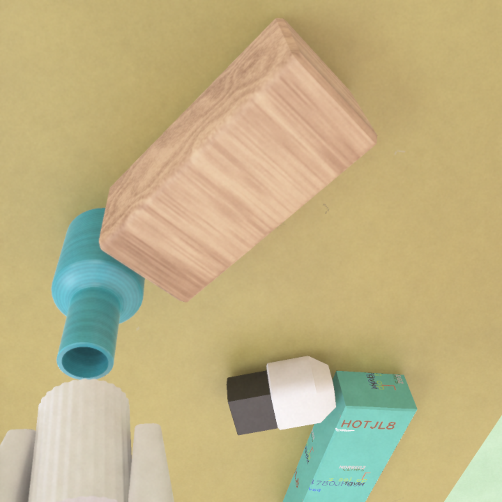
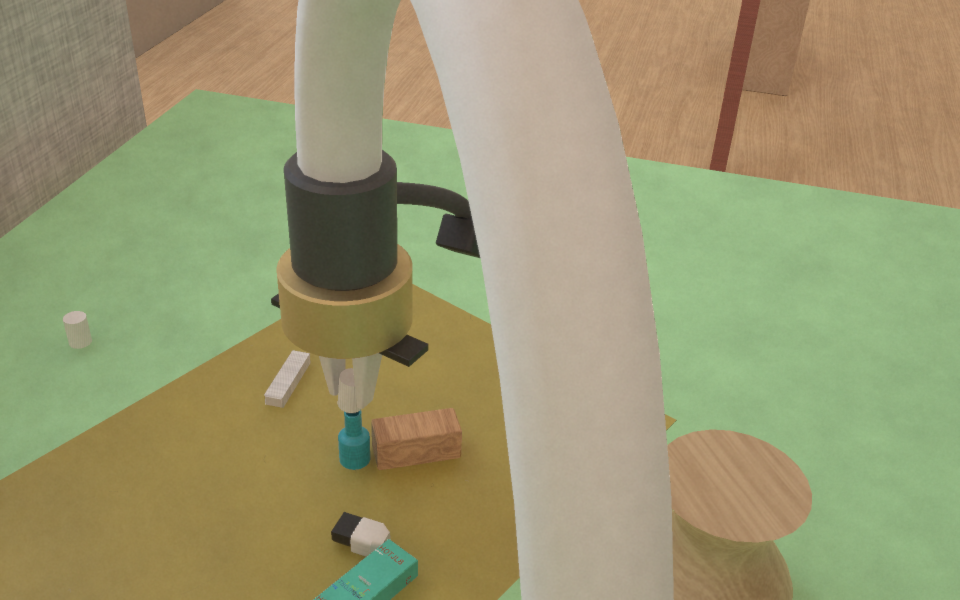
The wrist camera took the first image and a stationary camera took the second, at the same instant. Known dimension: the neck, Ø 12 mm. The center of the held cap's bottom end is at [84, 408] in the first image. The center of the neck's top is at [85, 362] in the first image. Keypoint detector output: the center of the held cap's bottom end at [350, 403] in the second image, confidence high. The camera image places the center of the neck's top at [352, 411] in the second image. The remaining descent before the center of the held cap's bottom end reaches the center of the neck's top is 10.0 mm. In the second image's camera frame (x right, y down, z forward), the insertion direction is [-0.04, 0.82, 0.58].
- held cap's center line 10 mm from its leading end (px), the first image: [83, 450]
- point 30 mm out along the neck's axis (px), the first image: [61, 492]
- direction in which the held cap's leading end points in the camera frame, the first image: [-0.20, -0.59, 0.78]
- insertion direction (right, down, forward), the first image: [-0.09, -0.60, 0.80]
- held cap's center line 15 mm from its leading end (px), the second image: [352, 387]
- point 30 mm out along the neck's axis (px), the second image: [351, 378]
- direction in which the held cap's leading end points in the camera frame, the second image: [-0.13, 0.77, 0.62]
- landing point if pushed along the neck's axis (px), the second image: [351, 414]
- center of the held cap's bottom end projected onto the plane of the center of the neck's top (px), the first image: [91, 371]

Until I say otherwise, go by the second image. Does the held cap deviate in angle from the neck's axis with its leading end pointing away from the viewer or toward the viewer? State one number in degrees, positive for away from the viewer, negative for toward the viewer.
4.1

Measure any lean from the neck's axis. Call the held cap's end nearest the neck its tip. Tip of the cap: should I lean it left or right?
Right.

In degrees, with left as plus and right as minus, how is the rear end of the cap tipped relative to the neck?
-4.9°

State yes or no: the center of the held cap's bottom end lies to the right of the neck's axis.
no

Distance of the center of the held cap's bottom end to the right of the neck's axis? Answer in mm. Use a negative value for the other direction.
-1.1

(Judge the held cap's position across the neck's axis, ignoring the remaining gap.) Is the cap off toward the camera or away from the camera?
toward the camera
